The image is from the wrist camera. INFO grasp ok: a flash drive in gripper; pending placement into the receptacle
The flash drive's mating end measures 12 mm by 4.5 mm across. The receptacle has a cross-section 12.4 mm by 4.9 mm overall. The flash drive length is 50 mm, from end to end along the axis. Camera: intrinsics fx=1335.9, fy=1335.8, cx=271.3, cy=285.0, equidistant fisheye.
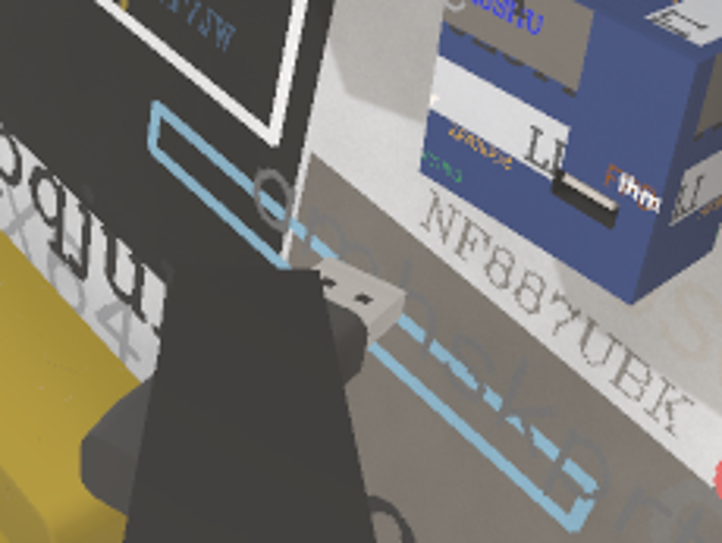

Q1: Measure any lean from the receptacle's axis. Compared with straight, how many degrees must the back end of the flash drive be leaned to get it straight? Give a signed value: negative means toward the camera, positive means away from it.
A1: +14°
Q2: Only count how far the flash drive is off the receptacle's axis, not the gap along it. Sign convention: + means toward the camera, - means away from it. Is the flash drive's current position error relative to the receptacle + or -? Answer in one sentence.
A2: The error is -.
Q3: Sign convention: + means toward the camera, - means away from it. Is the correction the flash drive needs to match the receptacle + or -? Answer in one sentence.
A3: The correction is +.
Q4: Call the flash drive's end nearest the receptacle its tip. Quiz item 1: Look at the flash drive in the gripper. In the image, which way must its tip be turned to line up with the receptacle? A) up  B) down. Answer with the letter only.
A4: B
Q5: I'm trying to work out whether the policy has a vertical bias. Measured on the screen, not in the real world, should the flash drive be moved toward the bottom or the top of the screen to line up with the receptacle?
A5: Bottom
